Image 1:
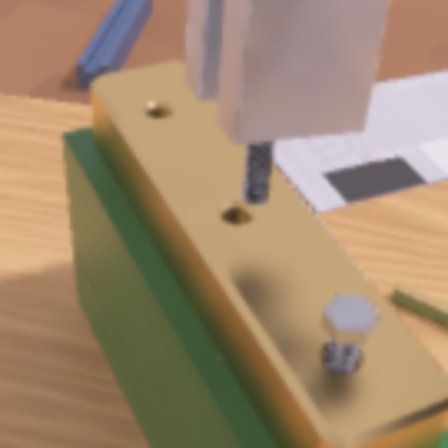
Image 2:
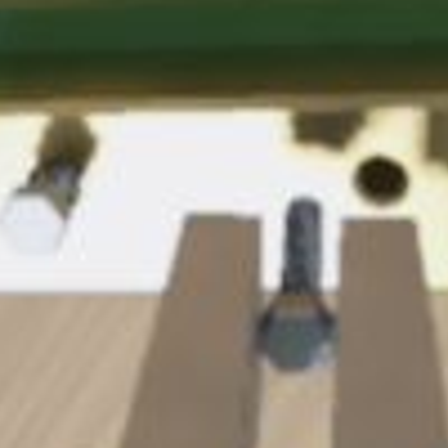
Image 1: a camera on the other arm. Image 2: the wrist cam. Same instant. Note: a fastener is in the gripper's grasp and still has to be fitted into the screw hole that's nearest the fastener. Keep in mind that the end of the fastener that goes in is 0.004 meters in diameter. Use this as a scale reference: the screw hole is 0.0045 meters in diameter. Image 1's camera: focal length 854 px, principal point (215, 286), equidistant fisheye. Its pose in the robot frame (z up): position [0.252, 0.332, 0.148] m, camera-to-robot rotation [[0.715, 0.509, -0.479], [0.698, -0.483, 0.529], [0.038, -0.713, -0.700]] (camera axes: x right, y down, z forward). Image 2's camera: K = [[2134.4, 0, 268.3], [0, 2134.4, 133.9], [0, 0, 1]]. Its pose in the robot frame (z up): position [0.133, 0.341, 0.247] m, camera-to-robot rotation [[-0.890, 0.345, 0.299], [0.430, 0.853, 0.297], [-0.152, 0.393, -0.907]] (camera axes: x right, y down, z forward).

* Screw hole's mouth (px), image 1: (236, 212)
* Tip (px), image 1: (254, 199)
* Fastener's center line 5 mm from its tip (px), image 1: (258, 169)
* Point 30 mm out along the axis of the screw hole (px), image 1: (248, 41)
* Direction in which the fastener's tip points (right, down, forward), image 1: [-0.06, 0.79, 0.60]
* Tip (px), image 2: (304, 211)
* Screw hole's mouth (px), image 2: (380, 181)
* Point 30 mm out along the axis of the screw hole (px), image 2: (342, 333)
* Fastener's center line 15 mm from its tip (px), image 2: (299, 297)
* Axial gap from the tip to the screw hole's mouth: 7.4 mm
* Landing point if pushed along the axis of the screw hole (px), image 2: (315, 178)
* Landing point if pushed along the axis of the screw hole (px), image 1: (251, 238)
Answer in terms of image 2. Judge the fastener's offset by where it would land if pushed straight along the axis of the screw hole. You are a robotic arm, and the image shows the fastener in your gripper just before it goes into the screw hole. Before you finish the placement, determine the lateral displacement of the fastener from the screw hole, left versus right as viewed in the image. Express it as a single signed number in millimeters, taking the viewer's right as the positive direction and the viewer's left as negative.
-6.0 mm
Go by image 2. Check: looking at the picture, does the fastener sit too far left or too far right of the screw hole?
Too far left
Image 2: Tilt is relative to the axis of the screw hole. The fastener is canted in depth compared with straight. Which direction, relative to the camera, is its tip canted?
Toward the camera
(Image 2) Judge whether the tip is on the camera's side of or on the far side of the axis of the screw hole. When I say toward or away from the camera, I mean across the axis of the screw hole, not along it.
Far side
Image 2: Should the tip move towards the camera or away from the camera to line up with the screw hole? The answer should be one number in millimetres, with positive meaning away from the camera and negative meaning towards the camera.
-1.5
